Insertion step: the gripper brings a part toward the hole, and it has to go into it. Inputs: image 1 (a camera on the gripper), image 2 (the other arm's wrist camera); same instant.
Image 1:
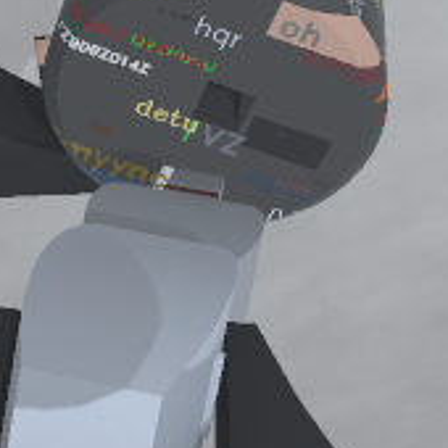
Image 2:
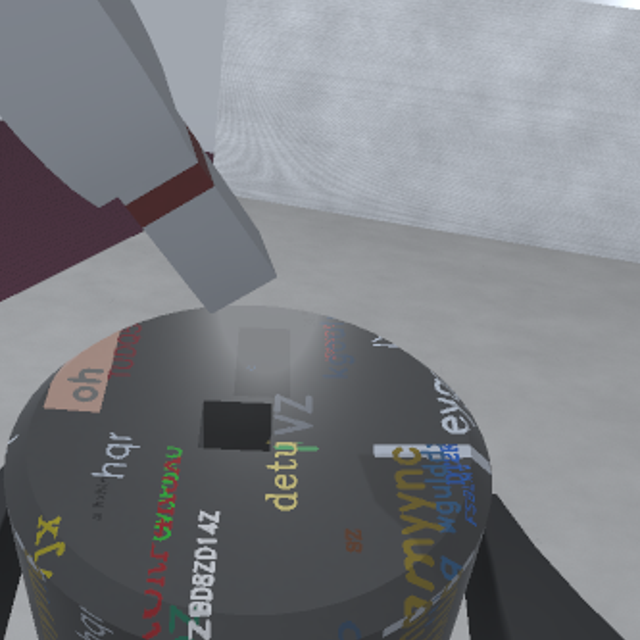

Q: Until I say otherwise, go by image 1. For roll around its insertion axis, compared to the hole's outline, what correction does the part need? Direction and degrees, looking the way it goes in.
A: Clockwise 13.8°
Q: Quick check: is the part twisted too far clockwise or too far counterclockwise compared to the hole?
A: counterclockwise
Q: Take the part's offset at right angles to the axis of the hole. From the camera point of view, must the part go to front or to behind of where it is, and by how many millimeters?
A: To behind, 1 mm
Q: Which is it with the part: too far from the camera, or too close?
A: Too close to the camera, 1 mm.
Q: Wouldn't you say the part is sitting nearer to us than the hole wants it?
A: Yes
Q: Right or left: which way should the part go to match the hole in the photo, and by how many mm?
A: Right, 2 mm
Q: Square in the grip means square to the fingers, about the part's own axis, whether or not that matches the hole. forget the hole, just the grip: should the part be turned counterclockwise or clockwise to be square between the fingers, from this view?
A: counterclockwise
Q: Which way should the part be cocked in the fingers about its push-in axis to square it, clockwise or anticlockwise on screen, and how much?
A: anticlockwise, 6.4°
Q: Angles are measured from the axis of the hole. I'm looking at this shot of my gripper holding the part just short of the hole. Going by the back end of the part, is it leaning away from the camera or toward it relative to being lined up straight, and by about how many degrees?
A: Toward the camera, 30.4°
